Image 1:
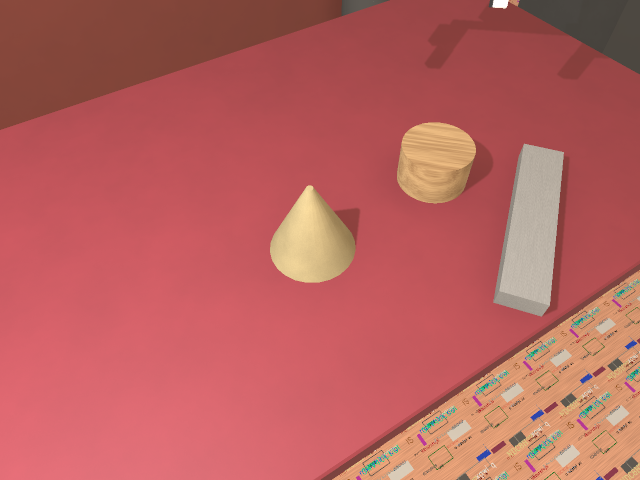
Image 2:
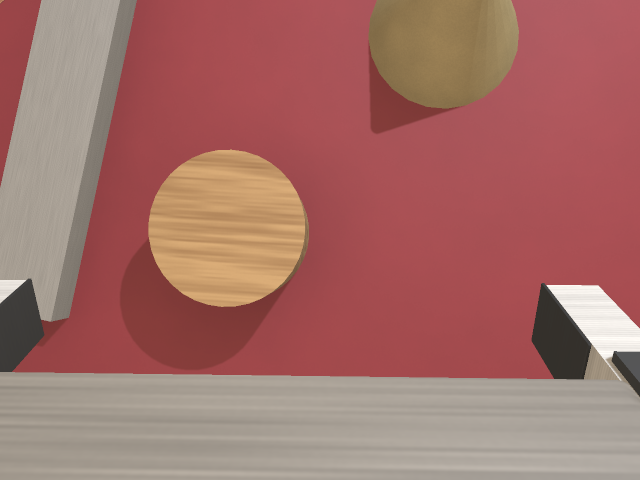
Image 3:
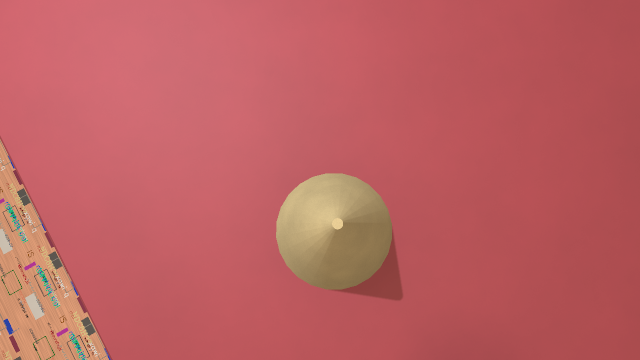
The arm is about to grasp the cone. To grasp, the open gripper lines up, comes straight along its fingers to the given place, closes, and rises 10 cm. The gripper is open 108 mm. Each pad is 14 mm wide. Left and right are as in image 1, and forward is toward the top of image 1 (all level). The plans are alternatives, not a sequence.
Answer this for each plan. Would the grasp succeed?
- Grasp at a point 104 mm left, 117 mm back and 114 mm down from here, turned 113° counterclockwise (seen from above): No
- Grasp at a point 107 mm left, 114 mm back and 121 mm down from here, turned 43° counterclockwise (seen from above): No
